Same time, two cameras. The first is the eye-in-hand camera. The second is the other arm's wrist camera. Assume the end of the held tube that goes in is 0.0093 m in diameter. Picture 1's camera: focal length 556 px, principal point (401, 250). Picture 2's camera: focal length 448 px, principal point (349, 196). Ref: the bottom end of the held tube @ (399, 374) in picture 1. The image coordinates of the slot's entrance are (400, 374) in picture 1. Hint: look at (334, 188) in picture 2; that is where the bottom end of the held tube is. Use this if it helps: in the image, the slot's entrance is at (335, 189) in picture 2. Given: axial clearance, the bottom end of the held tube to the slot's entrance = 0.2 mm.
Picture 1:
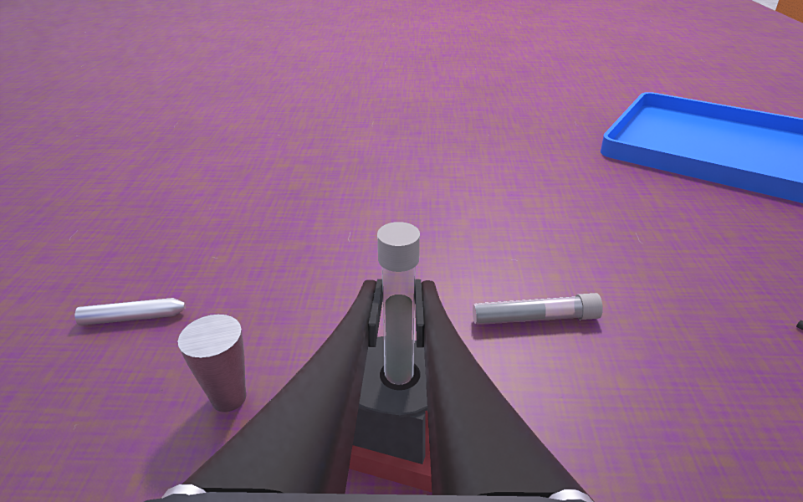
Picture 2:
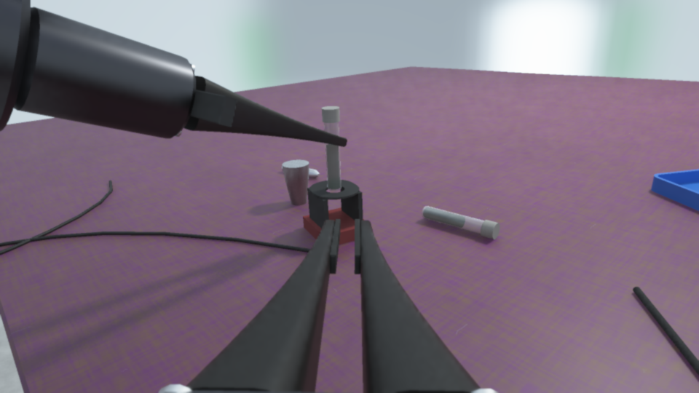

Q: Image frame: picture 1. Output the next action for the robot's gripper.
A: It's lined up and straight, so push it straight in.

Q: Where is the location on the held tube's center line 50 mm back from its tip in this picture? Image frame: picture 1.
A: (398, 247)

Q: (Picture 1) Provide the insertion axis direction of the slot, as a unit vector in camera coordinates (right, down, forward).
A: [0.02, 0.81, 0.58]

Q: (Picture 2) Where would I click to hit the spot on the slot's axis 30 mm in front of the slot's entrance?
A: (332, 145)

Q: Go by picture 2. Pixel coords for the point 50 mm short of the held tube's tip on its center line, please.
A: (330, 114)

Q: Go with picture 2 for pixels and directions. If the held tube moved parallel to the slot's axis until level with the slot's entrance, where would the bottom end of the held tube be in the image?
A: (334, 189)

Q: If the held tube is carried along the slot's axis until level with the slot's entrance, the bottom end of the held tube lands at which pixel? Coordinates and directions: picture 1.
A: (399, 375)
